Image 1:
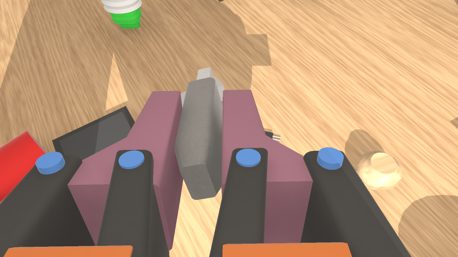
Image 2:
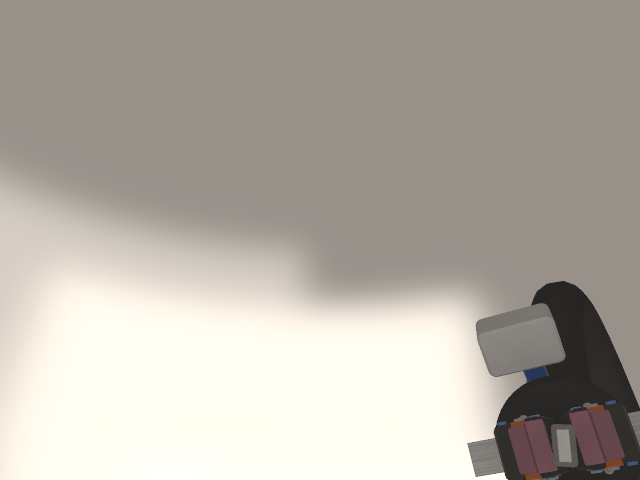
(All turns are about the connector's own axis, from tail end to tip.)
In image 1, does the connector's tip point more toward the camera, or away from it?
Away
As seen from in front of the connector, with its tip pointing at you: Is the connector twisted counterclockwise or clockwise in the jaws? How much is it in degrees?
Clockwise, 12 deg
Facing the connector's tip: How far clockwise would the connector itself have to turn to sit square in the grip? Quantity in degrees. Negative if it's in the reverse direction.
-12
